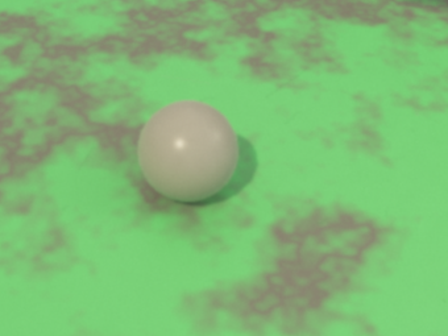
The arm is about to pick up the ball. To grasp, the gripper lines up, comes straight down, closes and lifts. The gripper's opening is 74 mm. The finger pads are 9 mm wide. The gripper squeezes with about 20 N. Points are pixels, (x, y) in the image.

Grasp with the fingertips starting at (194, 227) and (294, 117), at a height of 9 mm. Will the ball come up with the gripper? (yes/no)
no
